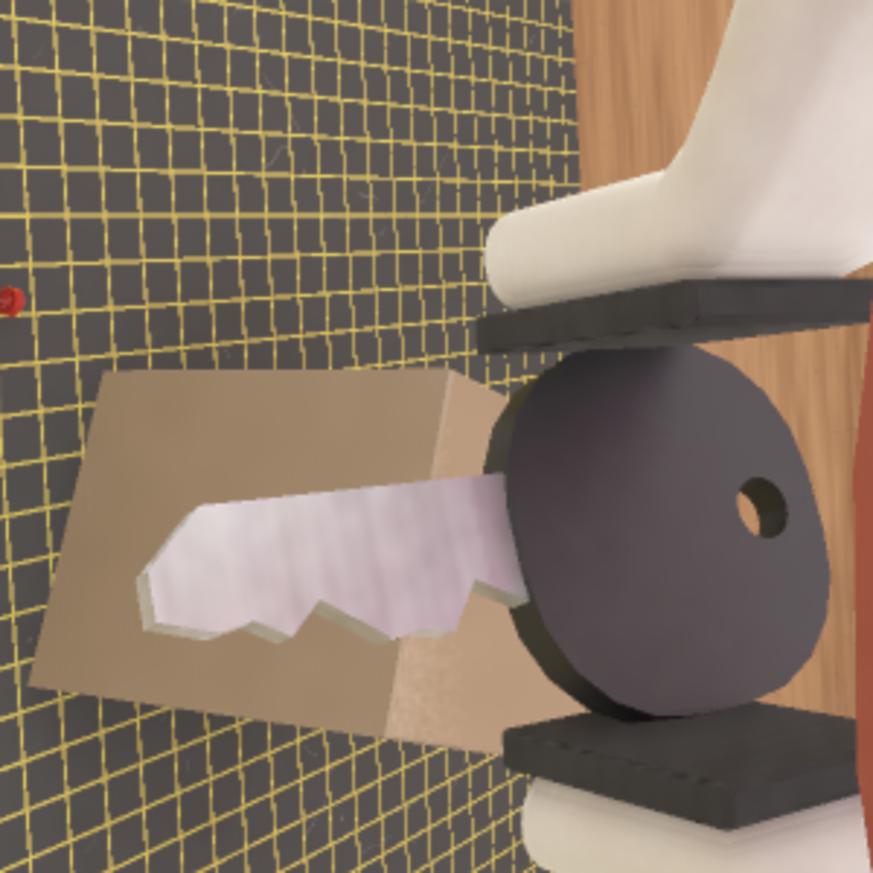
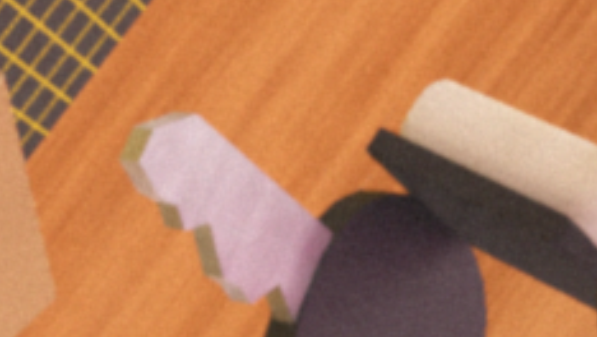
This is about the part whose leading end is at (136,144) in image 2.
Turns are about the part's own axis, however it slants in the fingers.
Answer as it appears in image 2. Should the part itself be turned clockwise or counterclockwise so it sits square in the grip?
clockwise
